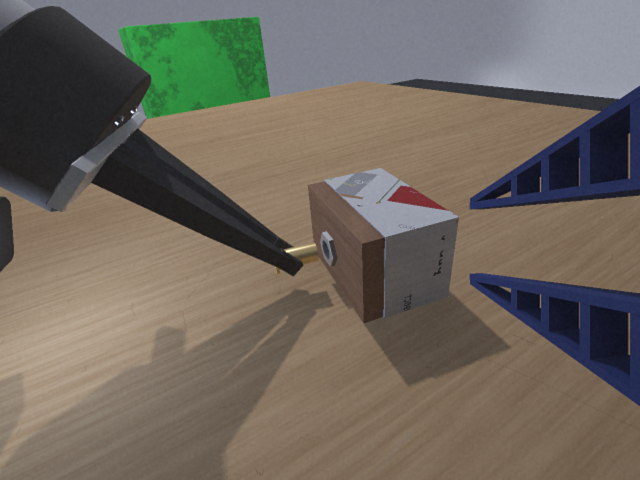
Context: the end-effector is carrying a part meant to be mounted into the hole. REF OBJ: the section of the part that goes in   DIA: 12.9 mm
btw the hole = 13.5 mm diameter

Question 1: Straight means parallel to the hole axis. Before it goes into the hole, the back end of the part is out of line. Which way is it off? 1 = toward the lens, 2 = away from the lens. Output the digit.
2
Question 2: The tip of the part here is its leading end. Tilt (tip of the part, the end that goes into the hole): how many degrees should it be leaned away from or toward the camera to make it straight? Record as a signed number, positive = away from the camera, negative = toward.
5°
